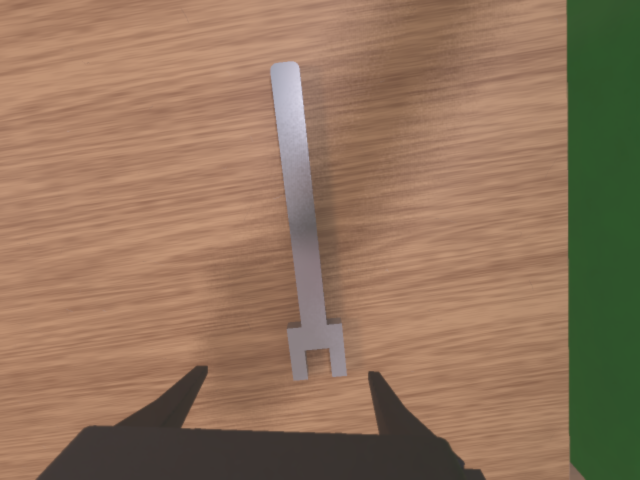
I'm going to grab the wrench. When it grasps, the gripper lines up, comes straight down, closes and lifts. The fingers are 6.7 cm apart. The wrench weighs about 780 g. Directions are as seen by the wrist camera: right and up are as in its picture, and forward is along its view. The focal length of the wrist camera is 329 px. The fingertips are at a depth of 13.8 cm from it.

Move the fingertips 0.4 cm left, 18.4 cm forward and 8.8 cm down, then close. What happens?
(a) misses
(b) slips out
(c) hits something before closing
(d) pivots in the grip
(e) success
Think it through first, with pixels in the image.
Open fingertips: (267, 385) and (336, 387)
Their height above the table: 0.7 cm
Way in: clear.
Between the pads: nothing. They close 0.9 cm to the side of it.
Answer: a

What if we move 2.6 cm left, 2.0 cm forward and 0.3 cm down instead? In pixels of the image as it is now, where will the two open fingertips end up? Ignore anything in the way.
(167, 358) and (307, 363)

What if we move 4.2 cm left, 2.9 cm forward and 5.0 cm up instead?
(144, 247) and (276, 252)

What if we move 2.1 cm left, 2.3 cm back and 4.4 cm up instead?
(124, 267) and (316, 274)

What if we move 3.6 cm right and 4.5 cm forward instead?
(300, 337) and (420, 341)

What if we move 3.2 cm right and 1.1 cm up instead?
(285, 342) and (445, 347)

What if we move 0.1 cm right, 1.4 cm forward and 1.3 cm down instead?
(220, 386) and (366, 391)

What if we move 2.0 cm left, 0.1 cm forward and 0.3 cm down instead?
(160, 375) and (320, 380)
